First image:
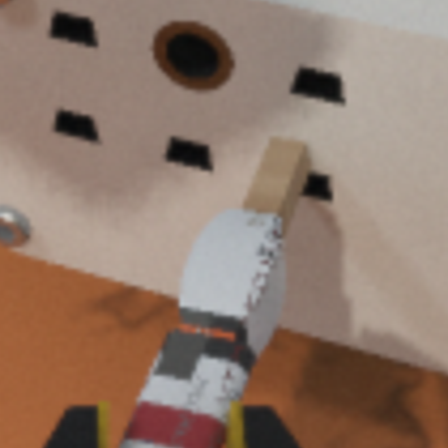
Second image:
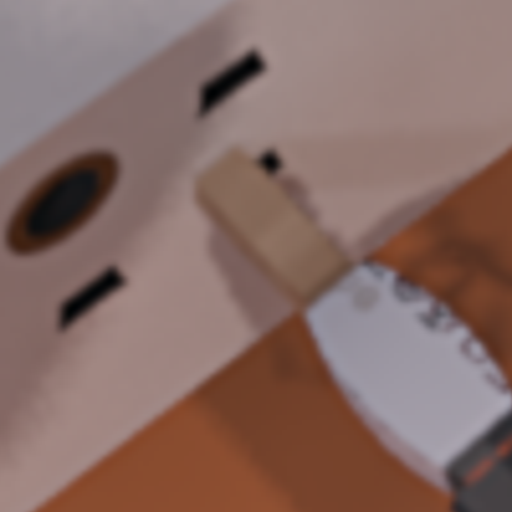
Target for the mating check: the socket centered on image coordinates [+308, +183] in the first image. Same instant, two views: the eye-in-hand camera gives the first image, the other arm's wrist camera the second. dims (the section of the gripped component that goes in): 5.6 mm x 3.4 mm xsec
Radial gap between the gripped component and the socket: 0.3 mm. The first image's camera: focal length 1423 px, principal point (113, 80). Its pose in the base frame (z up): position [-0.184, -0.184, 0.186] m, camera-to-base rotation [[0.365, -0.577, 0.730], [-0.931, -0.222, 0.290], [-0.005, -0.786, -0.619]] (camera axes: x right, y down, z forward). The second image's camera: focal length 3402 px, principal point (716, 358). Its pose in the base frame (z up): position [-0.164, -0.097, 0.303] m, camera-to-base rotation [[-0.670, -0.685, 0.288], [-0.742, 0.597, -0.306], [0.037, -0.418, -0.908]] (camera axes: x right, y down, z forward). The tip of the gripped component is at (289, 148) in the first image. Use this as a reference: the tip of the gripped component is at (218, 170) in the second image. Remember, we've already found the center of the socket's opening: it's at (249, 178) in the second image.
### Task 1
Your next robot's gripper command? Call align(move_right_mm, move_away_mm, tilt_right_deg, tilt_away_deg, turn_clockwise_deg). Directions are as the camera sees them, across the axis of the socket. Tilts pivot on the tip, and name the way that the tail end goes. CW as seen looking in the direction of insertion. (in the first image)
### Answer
align(3.7, 4.3, -2, -3, 7)
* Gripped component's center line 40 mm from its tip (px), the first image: (186, 407)
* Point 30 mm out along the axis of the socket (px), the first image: (234, 359)
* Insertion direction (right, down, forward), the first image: [0.37, -0.58, 0.73]
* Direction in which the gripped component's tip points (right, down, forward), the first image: [0.35, -0.62, 0.70]
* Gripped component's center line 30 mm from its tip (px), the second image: (480, 446)
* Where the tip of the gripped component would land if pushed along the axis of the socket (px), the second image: (216, 167)
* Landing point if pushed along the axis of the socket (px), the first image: (290, 147)
